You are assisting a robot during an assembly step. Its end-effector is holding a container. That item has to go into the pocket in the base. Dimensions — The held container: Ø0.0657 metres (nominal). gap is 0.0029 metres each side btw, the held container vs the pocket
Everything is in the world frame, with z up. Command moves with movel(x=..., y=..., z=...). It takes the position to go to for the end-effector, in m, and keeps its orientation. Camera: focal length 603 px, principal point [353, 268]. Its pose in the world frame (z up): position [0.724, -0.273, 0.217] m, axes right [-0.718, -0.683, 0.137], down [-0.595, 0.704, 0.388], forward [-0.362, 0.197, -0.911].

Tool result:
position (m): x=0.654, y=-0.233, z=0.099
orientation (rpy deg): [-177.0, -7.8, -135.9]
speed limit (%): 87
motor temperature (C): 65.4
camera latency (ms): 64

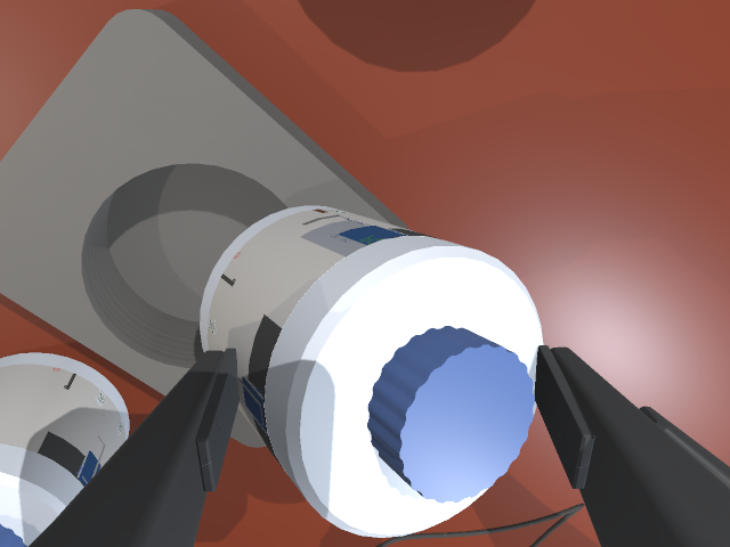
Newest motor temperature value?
65.4 C

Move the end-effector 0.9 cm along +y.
movel(x=0.654, y=-0.224, z=0.099)

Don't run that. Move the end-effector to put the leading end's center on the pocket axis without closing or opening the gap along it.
movel(x=0.683, y=-0.216, z=0.099)
